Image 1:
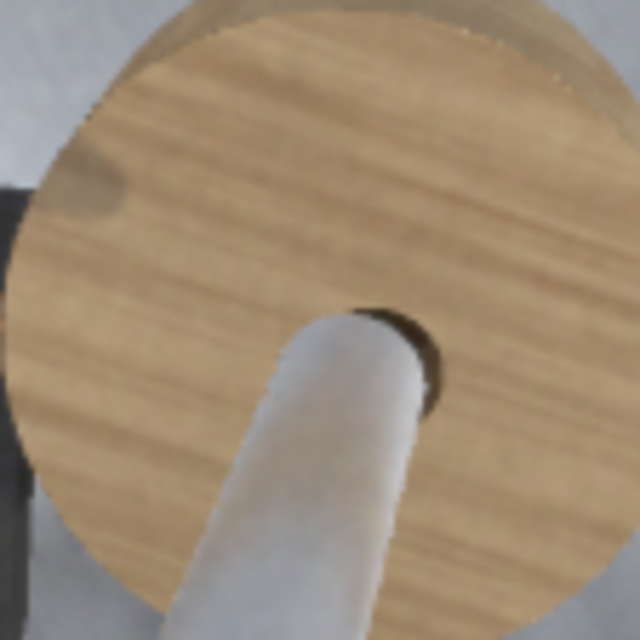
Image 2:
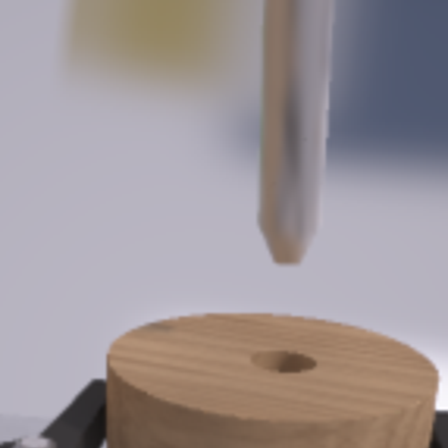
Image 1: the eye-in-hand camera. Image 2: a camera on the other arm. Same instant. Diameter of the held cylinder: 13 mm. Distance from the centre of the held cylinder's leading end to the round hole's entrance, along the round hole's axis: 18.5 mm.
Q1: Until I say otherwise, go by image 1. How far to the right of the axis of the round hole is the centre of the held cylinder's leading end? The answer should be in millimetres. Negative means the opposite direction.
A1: -1.7
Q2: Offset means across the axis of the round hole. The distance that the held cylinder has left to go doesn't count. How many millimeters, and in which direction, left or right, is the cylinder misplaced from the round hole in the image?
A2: 1.7 mm, left
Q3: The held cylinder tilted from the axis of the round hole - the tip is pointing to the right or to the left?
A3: Right
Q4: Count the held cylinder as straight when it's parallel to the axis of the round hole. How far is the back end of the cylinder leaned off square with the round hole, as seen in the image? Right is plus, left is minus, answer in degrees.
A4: -3°
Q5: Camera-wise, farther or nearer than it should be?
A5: Nearer
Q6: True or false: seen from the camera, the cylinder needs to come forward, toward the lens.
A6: False
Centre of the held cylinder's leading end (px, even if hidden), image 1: (359, 354)
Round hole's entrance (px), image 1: (374, 374)
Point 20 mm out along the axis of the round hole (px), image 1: (359, 454)
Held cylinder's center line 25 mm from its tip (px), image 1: (322, 465)
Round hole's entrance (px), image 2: (283, 361)
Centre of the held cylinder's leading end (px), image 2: (287, 262)
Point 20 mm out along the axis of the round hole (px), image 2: (291, 263)
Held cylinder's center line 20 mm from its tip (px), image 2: (292, 160)
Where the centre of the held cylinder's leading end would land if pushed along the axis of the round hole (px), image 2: (280, 348)
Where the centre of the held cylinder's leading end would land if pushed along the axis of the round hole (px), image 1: (373, 288)
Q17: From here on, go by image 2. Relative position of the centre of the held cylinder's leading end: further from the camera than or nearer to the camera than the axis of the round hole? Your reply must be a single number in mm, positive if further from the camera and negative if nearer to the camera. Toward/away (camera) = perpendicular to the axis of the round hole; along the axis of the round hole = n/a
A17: 8.7
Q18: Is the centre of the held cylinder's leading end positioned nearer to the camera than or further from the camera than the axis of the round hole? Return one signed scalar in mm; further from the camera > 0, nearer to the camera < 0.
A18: 8.7
